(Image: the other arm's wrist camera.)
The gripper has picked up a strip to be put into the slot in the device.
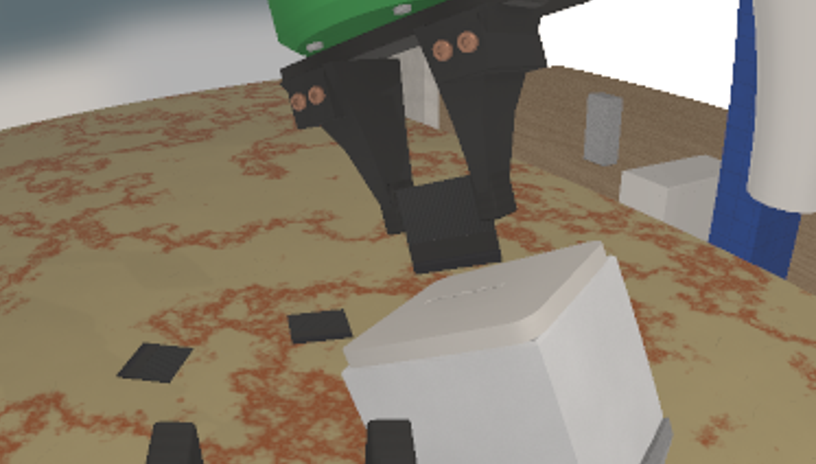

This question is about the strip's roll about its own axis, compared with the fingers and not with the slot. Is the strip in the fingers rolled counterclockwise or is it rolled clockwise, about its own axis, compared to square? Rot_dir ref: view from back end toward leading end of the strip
counterclockwise
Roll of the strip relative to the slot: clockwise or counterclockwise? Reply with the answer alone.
counterclockwise
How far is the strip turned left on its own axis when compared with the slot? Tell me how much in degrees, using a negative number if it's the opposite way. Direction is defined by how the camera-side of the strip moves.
-13
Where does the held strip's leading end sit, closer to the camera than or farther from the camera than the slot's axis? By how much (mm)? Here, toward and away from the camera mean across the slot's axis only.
Can't tell exactly from this view: probably between 1.0 mm closer and 12.0 mm farther. I'd look again from closer, or from another side.
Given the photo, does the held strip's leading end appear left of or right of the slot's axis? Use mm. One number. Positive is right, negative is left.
1.2
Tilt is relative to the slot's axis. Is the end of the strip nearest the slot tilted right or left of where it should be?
left
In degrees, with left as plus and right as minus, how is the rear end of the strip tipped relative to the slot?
-9°
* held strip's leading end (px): [457, 268]
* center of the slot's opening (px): [463, 293]
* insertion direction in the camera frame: [0.40, 0.91, 0.15]
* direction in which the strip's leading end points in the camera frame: [0.25, 0.95, 0.17]
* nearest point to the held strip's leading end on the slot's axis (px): [454, 270]
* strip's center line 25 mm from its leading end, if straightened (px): [427, 193]
